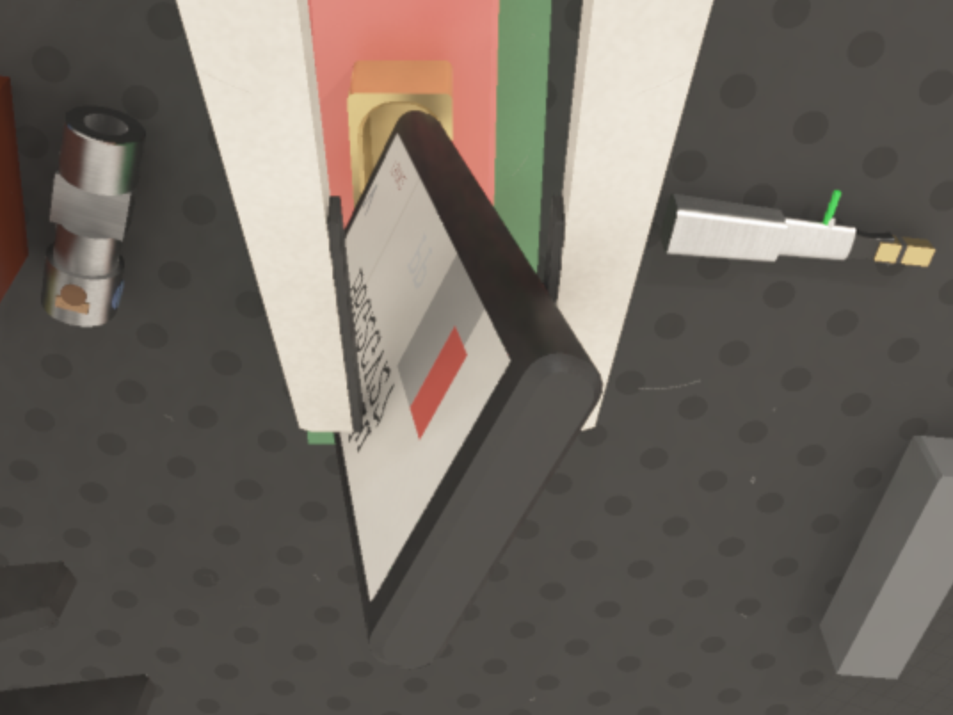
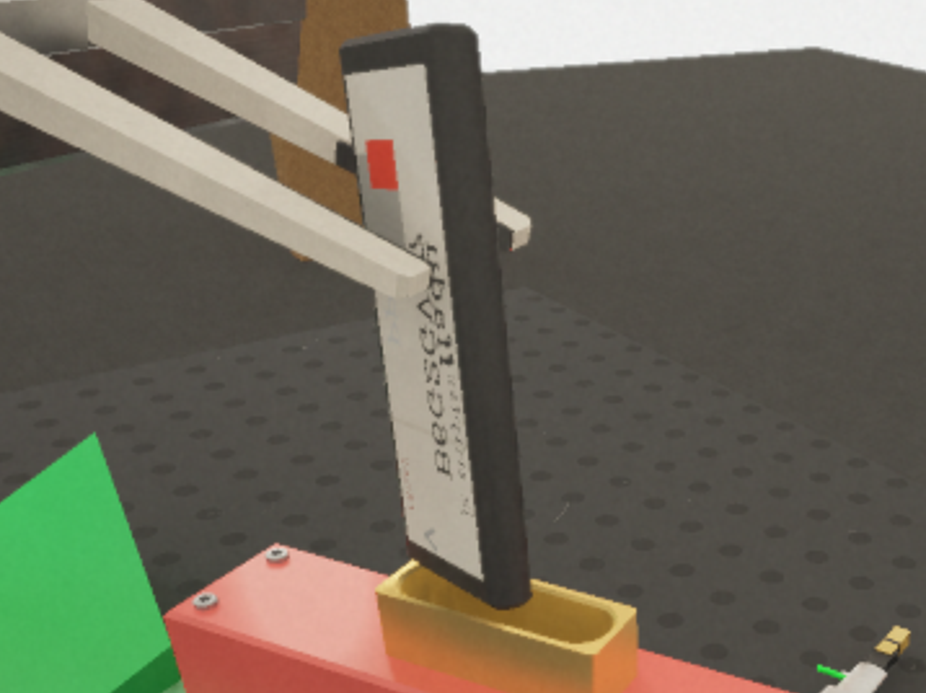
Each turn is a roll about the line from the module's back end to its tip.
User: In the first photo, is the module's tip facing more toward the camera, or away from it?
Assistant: Away

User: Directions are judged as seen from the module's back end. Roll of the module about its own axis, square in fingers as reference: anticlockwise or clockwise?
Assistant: Clockwise

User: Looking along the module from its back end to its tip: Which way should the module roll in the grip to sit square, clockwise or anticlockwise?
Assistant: Anticlockwise
